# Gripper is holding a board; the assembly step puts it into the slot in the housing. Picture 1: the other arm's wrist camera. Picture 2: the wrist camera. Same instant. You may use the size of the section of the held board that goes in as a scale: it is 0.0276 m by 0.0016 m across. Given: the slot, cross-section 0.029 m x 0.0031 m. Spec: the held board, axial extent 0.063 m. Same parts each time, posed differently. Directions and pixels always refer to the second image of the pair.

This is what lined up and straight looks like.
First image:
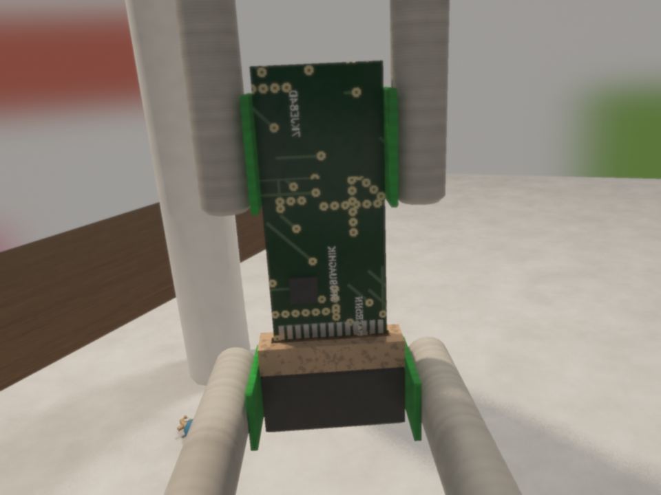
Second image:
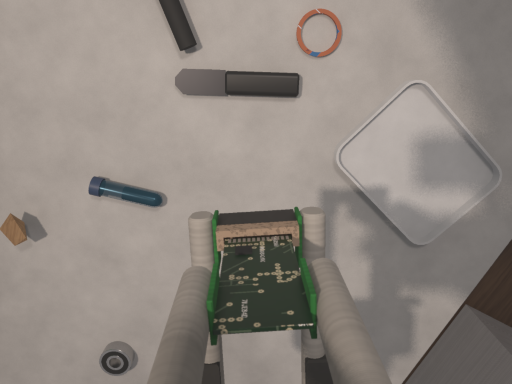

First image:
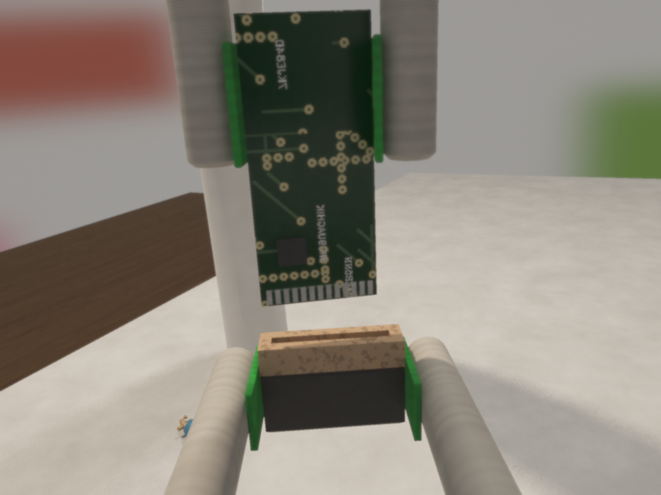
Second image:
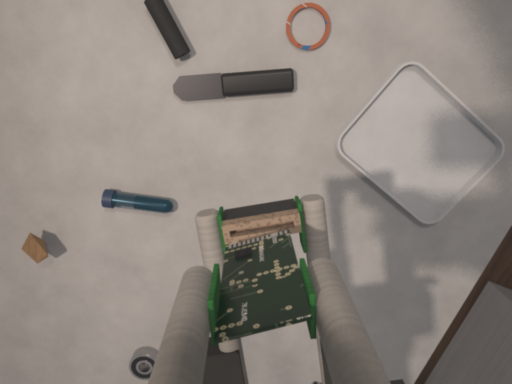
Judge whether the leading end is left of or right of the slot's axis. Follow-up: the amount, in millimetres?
Left, 2.1 mm

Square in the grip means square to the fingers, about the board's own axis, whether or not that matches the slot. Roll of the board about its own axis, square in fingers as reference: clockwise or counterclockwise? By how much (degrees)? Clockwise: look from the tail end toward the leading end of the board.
Counterclockwise, 12 degrees

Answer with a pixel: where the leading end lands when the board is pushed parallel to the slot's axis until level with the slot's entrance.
(257, 230)

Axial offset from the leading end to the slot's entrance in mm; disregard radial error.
10.1 mm

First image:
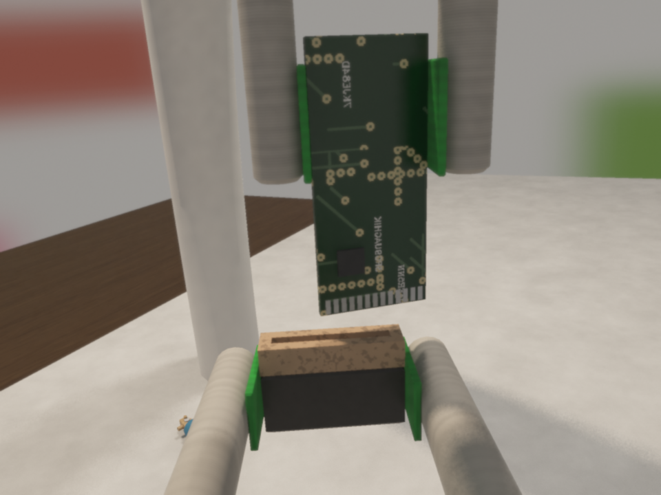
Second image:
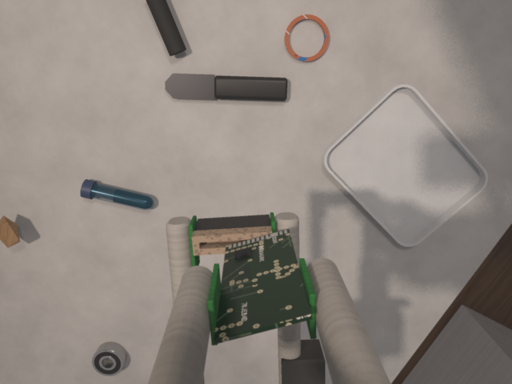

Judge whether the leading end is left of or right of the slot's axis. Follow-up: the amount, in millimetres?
Right, 10.8 mm

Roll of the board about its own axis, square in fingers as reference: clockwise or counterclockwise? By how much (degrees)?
Counterclockwise, 12 degrees

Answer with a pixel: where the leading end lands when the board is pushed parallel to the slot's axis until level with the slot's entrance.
(257, 234)

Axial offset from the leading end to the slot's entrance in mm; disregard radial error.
5.5 mm

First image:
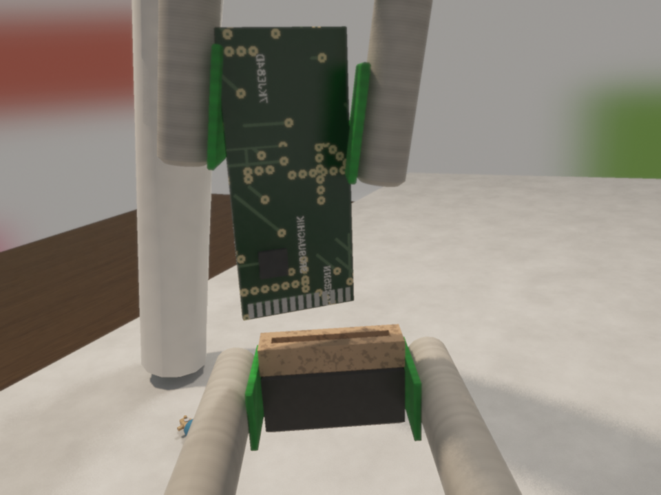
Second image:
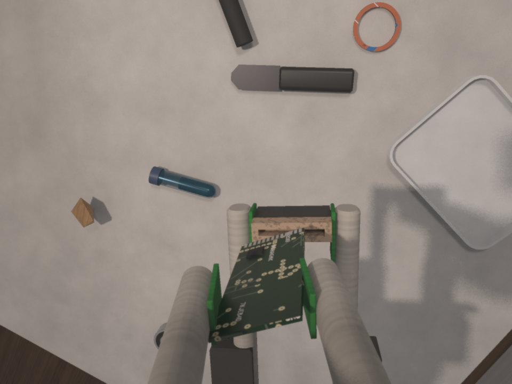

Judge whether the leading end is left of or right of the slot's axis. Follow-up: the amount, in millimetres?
Left, 7.1 mm

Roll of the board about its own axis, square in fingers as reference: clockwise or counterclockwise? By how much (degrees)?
Counterclockwise, 17 degrees

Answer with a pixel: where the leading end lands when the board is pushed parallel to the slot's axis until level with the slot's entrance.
(274, 231)

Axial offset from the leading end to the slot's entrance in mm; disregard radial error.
7.4 mm
